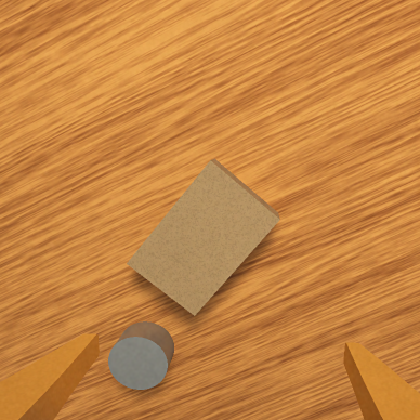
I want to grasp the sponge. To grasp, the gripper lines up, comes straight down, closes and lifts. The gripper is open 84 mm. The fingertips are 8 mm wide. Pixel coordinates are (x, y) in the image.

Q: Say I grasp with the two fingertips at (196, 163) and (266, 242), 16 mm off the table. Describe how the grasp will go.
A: It's held firmly, and lifts cleanly.
